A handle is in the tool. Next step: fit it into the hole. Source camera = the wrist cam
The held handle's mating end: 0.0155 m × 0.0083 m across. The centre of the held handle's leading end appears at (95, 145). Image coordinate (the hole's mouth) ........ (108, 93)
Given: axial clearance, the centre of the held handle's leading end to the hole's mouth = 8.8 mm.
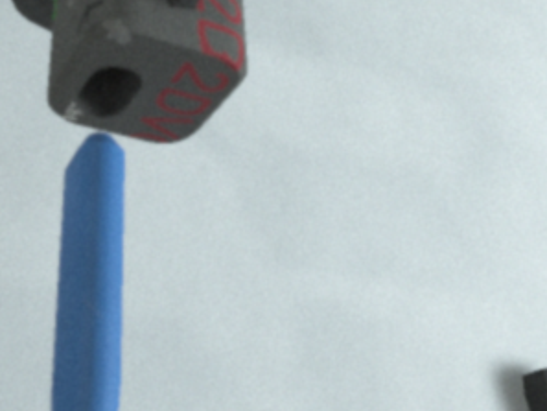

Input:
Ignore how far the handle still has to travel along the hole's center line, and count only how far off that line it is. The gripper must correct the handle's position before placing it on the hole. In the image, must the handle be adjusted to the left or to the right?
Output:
To the right

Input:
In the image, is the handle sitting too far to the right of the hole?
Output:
No

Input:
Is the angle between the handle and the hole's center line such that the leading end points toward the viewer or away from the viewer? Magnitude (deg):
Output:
0 degrees

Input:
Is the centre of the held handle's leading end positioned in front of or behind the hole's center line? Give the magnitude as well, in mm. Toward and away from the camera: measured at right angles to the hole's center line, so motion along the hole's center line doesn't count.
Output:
behind, 4 mm

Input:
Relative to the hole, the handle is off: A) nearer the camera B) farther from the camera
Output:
B

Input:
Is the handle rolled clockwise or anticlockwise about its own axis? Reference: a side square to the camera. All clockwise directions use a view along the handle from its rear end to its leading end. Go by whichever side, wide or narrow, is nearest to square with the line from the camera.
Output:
clockwise

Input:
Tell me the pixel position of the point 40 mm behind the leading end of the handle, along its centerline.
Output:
(86, 352)

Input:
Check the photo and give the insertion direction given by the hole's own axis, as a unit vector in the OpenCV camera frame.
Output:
[-0.08, -0.84, 0.54]

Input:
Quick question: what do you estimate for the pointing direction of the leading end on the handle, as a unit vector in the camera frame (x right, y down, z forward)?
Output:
[-0.08, -0.84, 0.54]

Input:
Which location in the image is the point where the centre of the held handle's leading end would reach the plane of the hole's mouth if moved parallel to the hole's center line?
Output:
(96, 106)
